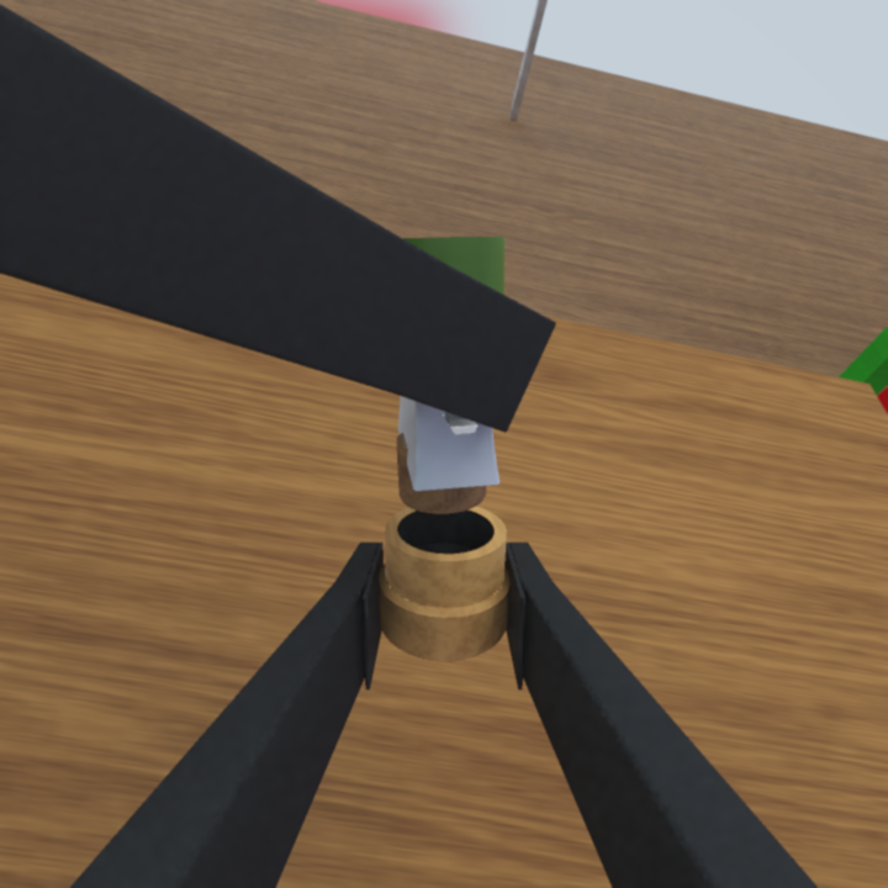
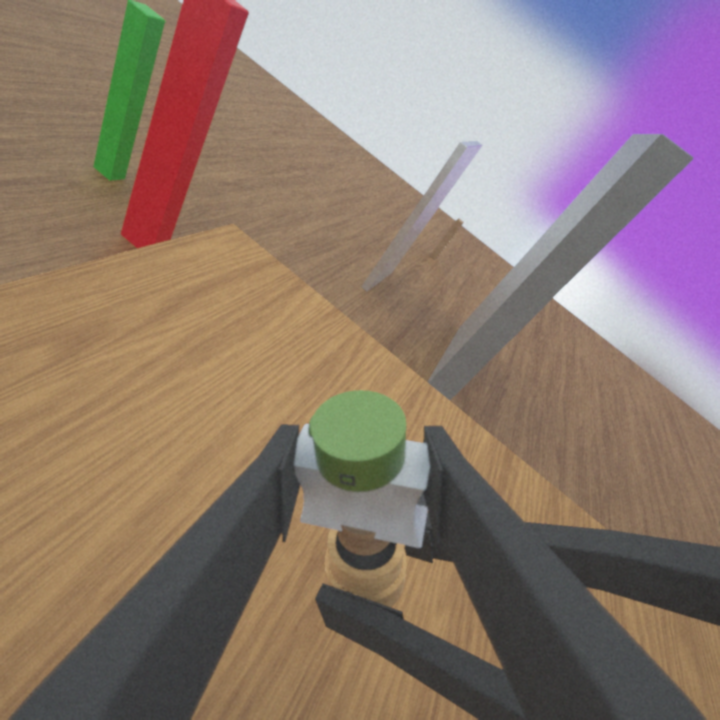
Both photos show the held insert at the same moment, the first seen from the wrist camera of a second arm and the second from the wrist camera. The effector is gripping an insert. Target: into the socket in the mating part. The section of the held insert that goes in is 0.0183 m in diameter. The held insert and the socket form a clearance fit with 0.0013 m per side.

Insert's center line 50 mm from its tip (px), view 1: [436, 243]
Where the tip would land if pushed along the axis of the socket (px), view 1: [442, 528]
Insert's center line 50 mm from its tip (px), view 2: [358, 424]
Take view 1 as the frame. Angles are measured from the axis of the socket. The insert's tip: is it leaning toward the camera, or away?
toward
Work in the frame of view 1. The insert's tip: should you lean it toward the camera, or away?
away
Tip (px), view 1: [442, 495]
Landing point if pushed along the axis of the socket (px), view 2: [365, 543]
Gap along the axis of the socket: 7.8 mm
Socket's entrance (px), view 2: [366, 540]
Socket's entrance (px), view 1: [445, 528]
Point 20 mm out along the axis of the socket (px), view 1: [448, 441]
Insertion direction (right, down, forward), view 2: [0.00, 0.80, 0.60]
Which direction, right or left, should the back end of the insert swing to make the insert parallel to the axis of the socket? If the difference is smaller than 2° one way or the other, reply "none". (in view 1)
Right
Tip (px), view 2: [365, 529]
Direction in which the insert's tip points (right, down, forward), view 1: [0.02, 0.95, 0.32]
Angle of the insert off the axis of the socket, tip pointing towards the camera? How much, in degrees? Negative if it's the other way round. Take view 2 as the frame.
-1.8
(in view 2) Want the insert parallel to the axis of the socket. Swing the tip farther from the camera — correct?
No
